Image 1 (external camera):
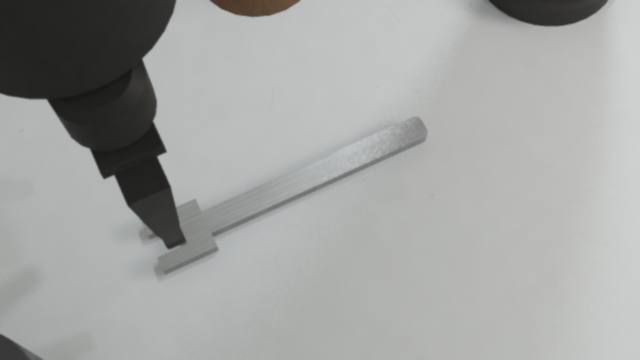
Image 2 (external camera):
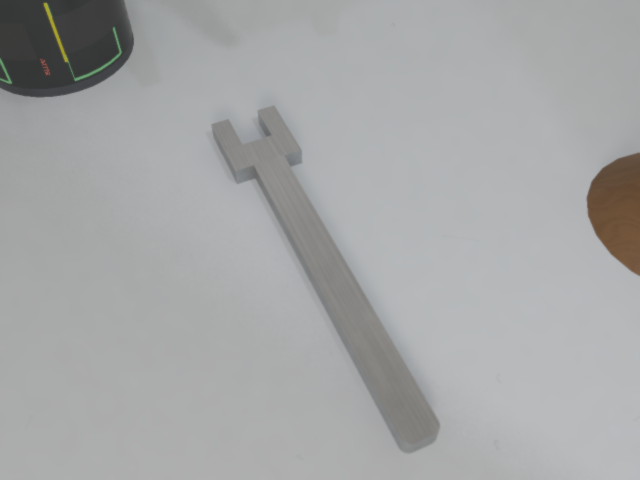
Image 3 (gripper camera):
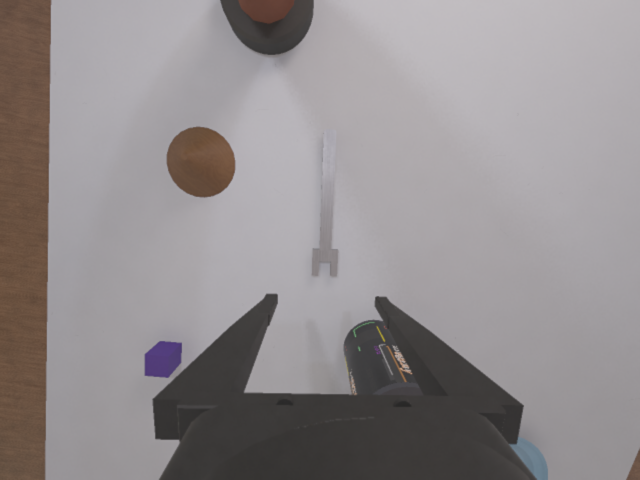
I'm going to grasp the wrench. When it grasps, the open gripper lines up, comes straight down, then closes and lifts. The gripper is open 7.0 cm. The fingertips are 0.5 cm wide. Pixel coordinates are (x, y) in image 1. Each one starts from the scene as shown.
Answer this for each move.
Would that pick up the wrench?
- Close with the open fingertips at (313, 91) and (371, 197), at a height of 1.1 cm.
No.
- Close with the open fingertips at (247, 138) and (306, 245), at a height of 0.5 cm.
Yes.
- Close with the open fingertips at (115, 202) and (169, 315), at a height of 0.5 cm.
No.
